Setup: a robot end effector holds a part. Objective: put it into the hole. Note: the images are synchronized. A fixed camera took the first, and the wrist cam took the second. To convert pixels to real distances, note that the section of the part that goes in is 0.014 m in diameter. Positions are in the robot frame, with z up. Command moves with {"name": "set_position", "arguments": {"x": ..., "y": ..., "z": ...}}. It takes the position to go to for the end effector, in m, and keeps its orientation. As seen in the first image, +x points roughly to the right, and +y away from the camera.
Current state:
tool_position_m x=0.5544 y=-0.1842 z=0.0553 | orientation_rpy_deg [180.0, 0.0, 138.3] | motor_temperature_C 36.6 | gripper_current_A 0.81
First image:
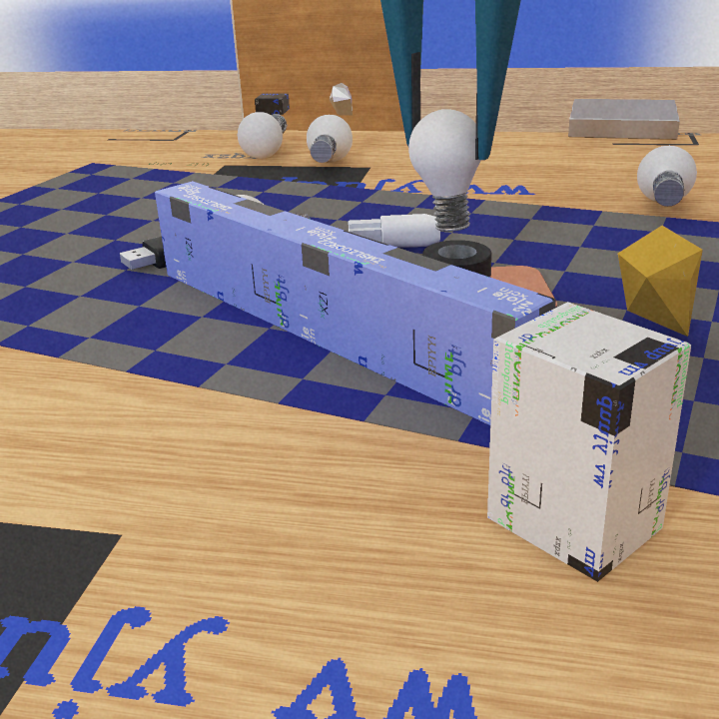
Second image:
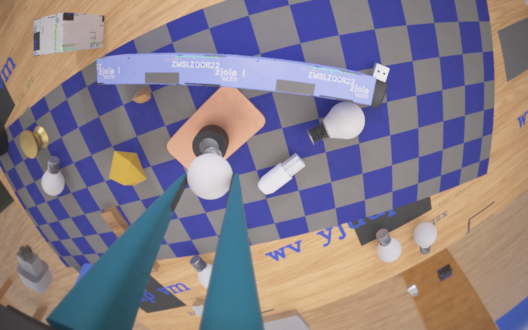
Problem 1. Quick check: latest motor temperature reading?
36.6 C
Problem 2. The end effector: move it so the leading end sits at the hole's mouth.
{"name": "set_position", "arguments": {"x": 0.5555, "y": -0.1891, "z": 0.0467}}
